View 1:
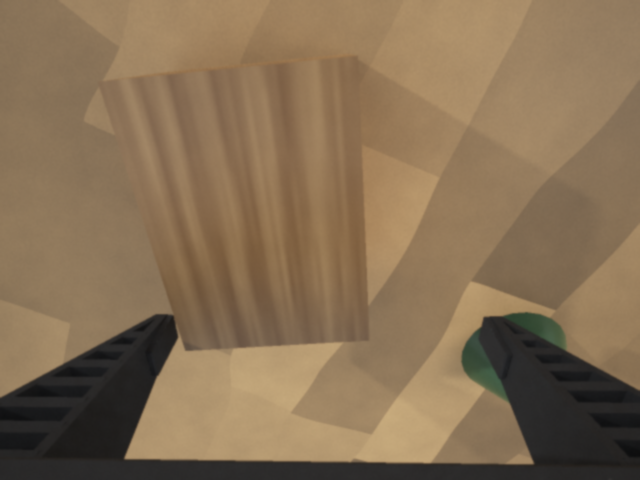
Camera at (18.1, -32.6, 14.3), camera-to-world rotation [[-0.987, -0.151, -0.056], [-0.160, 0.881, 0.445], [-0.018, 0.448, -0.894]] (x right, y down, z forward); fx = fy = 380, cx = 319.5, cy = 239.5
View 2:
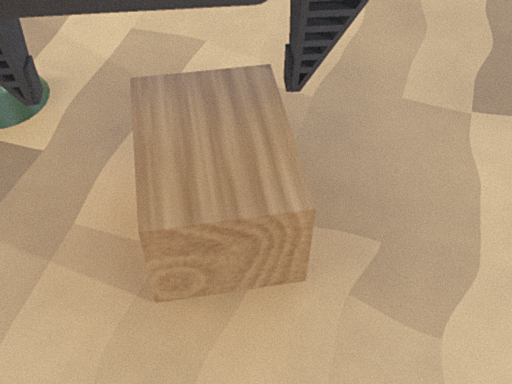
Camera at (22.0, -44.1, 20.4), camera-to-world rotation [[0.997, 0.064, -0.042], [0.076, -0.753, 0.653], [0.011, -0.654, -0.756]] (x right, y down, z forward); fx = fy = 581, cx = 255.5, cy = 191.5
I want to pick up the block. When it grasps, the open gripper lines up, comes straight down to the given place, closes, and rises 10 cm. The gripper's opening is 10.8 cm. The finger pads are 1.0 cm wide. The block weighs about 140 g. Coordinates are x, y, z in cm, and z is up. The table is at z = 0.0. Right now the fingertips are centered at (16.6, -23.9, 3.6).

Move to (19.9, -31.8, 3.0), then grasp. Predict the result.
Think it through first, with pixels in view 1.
Open fingertips: (60, 72) and (455, 69)
Their height above the table: 3.0 cm
Way in: clear.
The fingers overlap it by 1.7 cm from their tips.
Width at the pads: 6.1 cm
Once gripped, the pads press on it head-on.
Weight: about 140 g
Center of mass: (267, 201), 4.1 cm horizontally from the middle of where it's gripped
The pads can hold that.
Answer: It's held firmly, and lifts cleanly.

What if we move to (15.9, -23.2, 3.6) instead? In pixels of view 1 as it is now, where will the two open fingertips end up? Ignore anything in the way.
(196, 344) and (491, 346)
